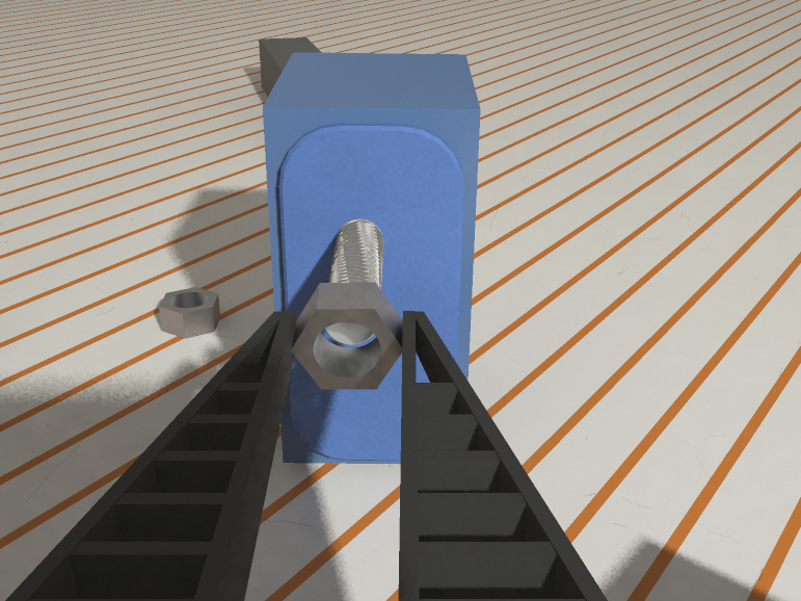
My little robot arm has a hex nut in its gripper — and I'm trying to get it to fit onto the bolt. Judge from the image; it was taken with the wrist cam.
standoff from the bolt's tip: 0.8 mm
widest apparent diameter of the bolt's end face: 56 px
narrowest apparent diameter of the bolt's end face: 49 px
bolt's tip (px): (350, 321)
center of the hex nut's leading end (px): (349, 321)
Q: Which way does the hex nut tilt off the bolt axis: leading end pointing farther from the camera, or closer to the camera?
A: closer
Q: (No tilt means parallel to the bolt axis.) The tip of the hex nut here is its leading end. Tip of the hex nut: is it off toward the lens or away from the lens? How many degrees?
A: Toward the lens, 6°
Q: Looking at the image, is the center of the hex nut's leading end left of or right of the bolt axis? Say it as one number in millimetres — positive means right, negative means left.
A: -0.1
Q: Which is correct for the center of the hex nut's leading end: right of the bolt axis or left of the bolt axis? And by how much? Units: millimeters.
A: 0.1 mm left
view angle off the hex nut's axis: 34 degrees
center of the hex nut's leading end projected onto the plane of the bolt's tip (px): (349, 318)
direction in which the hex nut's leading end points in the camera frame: [-0.01, -0.53, 0.84]
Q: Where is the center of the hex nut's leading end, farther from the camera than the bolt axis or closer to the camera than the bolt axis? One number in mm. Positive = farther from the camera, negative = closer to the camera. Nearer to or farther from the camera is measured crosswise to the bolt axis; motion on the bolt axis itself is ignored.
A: -0.4
